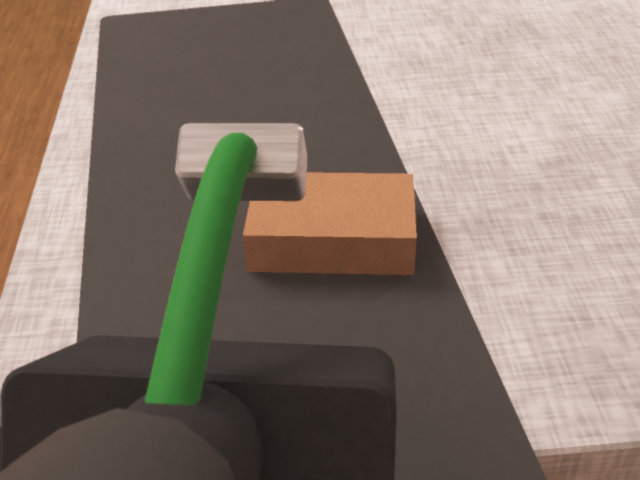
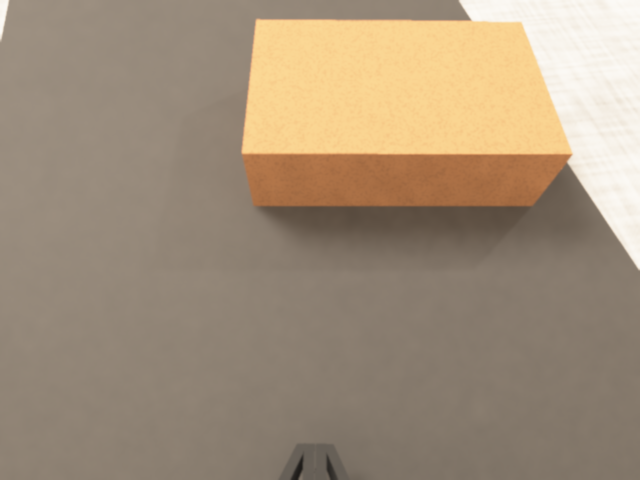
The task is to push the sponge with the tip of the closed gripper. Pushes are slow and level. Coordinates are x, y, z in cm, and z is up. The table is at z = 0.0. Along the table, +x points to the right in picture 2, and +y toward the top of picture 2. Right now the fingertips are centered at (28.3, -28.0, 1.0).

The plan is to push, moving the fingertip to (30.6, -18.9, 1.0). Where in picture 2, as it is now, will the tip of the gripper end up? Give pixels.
(386, 143)

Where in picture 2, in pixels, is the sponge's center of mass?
(391, 111)

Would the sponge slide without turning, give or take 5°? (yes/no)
yes
